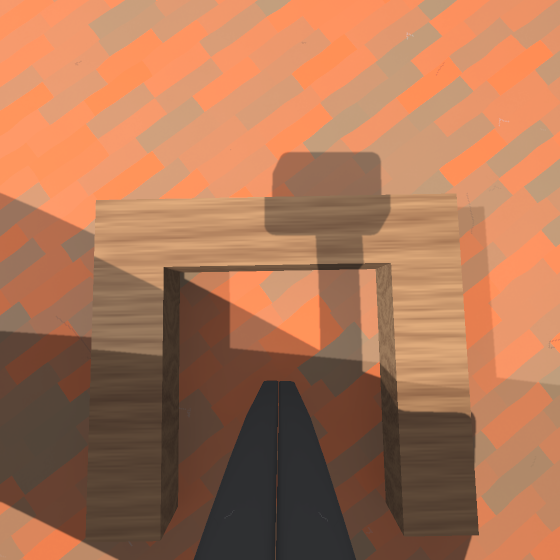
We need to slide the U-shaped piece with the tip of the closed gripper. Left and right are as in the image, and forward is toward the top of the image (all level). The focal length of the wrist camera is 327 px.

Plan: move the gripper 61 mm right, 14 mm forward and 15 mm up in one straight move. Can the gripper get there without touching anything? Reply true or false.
false
